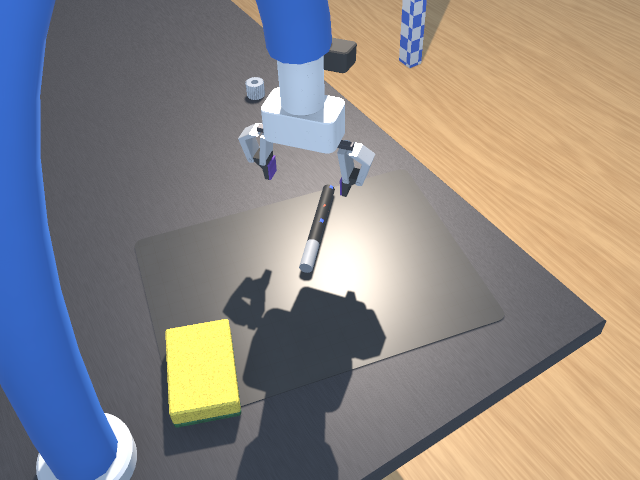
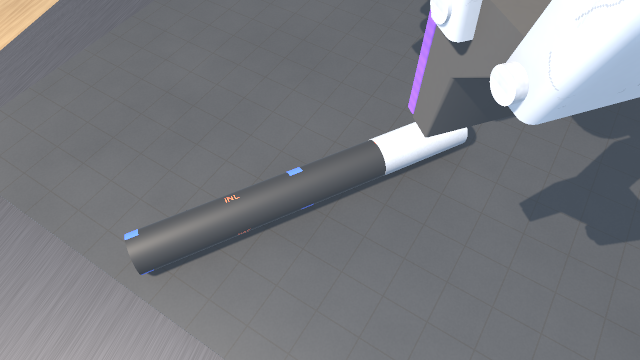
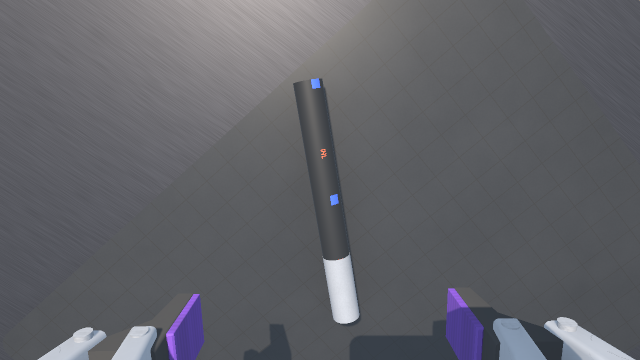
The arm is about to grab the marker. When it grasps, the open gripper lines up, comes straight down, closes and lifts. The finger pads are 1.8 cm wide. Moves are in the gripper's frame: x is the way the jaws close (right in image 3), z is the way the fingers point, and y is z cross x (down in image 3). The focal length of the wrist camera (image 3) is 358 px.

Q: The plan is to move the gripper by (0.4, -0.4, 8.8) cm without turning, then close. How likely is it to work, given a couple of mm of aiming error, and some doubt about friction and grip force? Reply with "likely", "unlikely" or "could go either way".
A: likely

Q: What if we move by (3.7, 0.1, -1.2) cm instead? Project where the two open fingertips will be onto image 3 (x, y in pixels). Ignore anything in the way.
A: (308, 339) and (578, 333)

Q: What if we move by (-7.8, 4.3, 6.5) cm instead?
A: (104, 325) and (258, 322)

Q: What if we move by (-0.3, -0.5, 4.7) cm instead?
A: (226, 252) and (404, 248)

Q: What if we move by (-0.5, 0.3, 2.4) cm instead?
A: (210, 291) and (413, 286)

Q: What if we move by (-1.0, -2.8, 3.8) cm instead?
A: (201, 209) and (395, 205)
